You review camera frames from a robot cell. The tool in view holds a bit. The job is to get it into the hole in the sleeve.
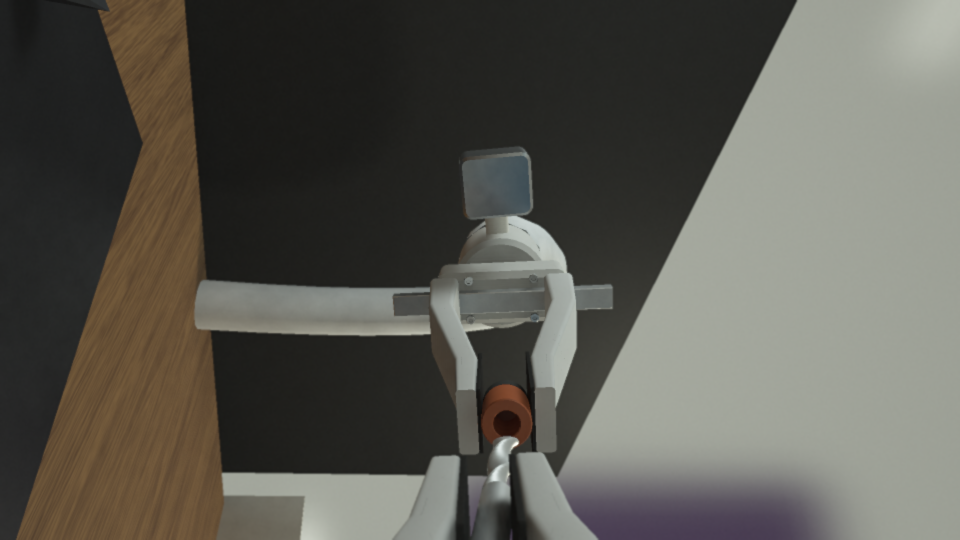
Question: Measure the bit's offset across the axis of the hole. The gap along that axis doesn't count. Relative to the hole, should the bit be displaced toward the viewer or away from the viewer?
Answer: Toward the viewer

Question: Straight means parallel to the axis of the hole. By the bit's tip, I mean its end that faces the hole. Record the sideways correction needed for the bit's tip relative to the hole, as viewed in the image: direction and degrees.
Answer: Left, 4°
